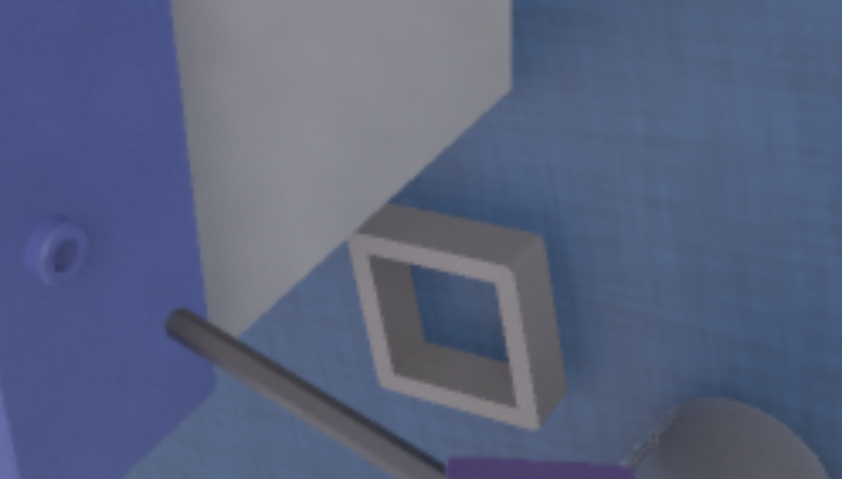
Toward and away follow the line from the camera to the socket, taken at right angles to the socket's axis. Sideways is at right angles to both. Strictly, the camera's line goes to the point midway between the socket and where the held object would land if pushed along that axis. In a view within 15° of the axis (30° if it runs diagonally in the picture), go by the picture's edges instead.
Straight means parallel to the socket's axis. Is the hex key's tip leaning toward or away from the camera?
It's leaning away from the camera.

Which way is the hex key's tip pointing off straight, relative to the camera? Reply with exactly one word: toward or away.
away

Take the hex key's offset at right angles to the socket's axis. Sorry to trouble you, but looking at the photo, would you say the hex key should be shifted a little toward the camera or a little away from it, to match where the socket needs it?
toward

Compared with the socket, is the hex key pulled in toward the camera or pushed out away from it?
Pushed out

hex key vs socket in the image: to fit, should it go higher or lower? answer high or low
high

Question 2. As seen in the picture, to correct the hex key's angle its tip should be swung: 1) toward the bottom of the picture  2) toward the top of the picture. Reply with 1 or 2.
1
